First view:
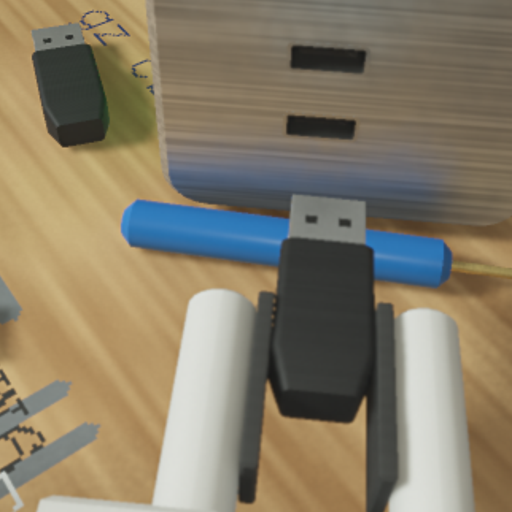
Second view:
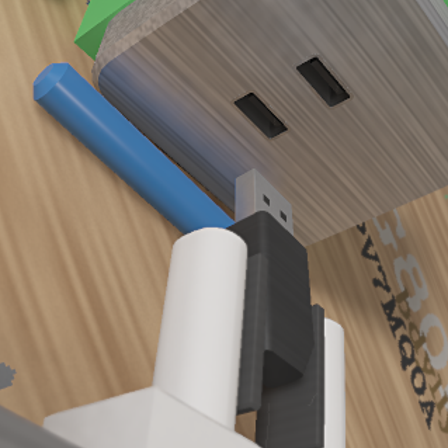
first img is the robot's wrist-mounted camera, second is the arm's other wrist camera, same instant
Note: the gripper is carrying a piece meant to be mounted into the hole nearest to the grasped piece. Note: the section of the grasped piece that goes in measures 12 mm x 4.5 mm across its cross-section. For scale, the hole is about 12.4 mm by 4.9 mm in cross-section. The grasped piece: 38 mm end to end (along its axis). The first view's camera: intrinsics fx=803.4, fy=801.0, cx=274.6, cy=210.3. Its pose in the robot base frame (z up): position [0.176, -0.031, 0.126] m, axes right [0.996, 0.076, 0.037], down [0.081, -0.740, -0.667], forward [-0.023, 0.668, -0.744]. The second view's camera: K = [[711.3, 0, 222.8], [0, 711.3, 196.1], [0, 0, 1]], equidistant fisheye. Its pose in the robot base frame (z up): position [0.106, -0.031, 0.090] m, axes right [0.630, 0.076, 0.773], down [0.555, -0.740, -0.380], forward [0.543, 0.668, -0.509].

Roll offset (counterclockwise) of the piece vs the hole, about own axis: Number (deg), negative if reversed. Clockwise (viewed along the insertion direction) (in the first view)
-1

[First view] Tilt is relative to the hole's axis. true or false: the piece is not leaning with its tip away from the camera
false

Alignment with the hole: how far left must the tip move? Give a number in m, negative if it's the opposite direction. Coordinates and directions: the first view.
+0.0019

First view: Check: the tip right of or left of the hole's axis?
Right

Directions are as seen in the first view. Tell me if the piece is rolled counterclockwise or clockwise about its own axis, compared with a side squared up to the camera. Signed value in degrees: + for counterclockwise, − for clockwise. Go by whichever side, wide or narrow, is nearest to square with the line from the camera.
-4
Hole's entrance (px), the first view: x=320, y=127
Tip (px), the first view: x=327, y=207
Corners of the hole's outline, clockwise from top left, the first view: x=287, y=114, x=356, y=119, x=353, y=140, x=285, y=134
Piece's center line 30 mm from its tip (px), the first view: x=320, y=355
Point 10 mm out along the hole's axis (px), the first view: x=318, y=166
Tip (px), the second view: x=263, y=191
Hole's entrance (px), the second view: x=261, y=116
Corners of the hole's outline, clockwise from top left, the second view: x=232, y=102, x=252, y=91, x=288, y=129, x=269, y=139
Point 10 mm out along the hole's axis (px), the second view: x=259, y=150
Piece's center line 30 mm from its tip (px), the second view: x=268, y=324
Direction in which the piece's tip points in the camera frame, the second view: [0.02, -0.70, 0.71]
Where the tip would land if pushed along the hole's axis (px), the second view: x=267, y=121
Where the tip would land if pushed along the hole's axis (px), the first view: x=331, y=127

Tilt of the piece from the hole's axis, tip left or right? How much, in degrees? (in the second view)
Left, 3°

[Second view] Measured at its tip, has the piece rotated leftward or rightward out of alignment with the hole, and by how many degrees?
Leftward, 3°

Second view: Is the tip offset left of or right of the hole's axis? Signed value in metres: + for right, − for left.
+0.0013

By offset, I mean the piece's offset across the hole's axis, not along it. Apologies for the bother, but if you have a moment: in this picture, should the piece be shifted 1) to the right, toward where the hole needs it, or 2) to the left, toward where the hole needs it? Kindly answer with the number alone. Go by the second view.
2
